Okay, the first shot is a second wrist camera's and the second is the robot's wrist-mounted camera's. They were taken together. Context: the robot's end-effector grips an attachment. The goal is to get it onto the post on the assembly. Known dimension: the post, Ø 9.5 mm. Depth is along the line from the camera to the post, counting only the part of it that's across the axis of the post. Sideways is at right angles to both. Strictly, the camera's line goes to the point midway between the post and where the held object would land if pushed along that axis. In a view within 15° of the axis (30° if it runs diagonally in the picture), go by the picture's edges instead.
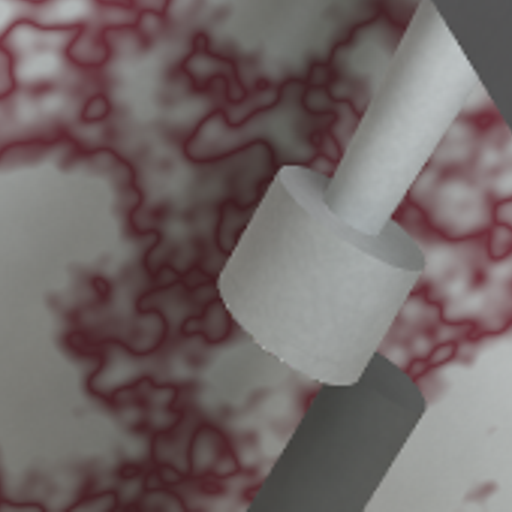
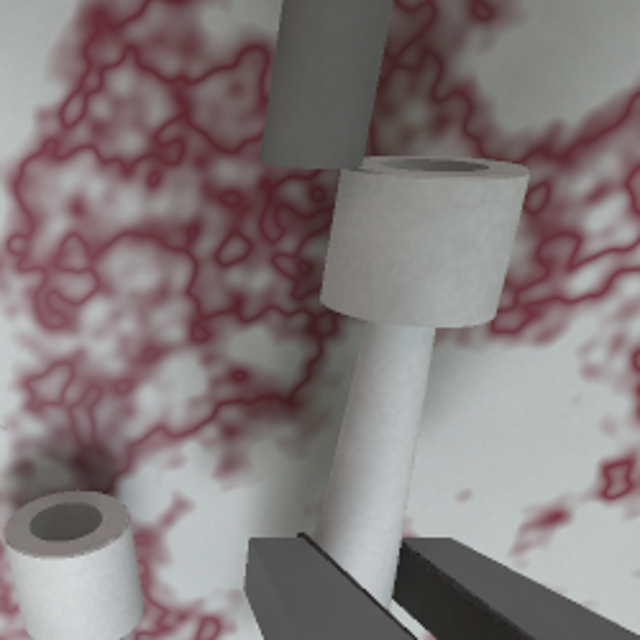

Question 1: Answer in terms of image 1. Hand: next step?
Move the attachment 11 mm right and 7 mm away from the camera. Then guide it straight on.
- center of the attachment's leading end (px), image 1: (286, 326)
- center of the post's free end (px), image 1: (385, 376)
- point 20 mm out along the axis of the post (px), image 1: (479, 224)
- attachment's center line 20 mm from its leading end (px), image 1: (376, 170)
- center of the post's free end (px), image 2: (309, 162)
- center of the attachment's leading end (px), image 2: (432, 165)
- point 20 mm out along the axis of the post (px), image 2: (277, 354)
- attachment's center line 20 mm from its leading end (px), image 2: (394, 355)
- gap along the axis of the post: 0 mm
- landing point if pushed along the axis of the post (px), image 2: (433, 161)
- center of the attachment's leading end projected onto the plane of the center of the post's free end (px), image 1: (285, 328)

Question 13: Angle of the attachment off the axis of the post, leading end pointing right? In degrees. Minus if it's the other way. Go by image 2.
-1.1

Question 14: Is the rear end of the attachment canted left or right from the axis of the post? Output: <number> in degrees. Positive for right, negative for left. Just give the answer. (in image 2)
1.1

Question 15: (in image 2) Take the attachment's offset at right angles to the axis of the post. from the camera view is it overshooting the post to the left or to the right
to the right

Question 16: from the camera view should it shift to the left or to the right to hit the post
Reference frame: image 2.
to the left
